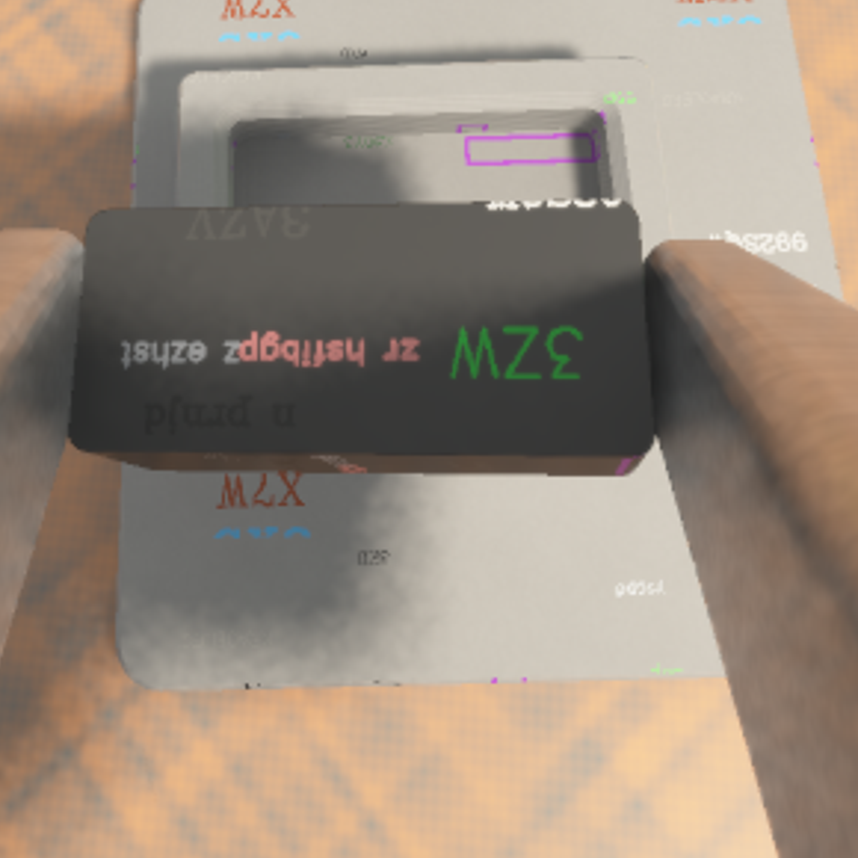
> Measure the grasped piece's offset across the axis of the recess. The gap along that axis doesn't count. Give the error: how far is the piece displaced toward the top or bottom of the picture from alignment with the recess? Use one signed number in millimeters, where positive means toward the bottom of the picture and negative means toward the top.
+25.0 mm
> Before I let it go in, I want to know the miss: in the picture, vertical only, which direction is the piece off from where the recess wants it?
Down
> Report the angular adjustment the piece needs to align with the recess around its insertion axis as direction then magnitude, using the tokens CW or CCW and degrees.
CCW 3
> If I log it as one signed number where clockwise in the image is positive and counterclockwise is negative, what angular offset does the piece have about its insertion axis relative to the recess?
3°
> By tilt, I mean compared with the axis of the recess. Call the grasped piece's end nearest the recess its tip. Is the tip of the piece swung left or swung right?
It's swung right.
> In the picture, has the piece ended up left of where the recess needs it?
Yes
